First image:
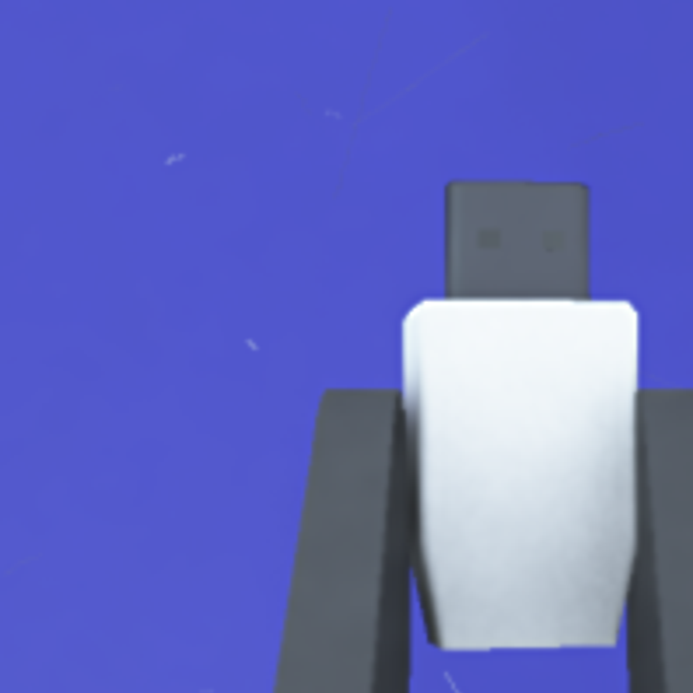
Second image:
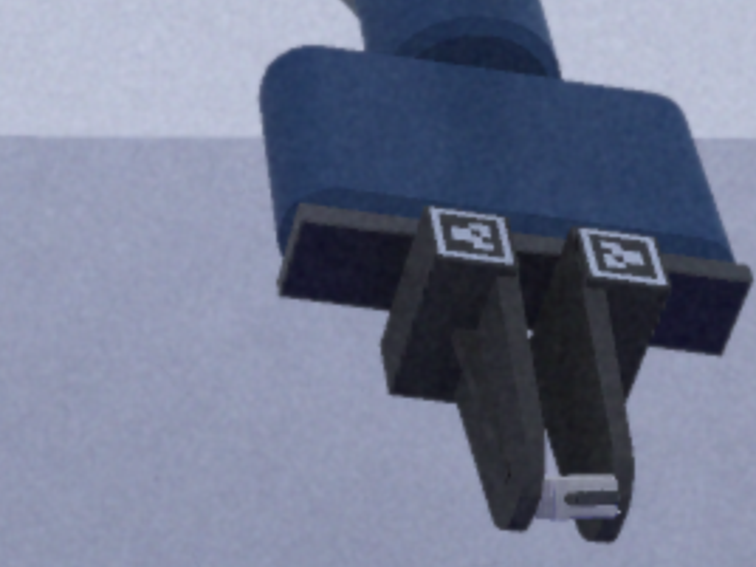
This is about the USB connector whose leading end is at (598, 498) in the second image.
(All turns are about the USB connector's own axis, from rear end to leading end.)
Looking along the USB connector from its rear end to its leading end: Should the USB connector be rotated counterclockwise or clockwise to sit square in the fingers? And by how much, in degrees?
10.6° counterclockwise
